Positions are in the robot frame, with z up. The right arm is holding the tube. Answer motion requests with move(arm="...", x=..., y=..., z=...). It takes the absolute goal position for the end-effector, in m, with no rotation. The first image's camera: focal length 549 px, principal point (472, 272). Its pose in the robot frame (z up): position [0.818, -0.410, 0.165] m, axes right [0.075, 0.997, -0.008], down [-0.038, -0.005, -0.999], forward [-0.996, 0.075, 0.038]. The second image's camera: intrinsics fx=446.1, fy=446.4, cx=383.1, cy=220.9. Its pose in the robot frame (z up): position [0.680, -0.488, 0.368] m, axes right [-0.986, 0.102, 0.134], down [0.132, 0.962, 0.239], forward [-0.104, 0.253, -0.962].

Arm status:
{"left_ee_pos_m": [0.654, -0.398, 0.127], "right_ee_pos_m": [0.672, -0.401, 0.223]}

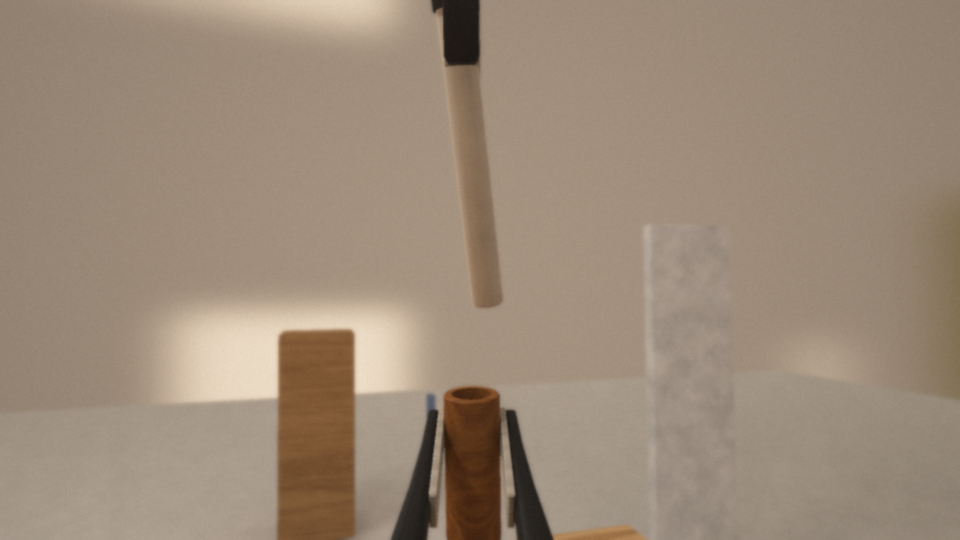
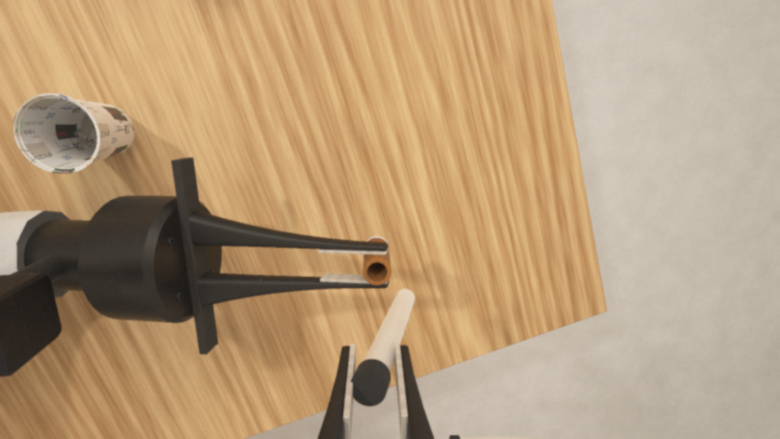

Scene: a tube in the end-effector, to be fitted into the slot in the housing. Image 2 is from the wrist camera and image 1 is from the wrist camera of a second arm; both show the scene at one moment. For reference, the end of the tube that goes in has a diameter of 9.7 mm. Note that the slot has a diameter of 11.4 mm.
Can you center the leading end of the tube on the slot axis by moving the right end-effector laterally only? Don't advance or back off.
move(arm="right", x=0.685, y=-0.407, z=0.221)
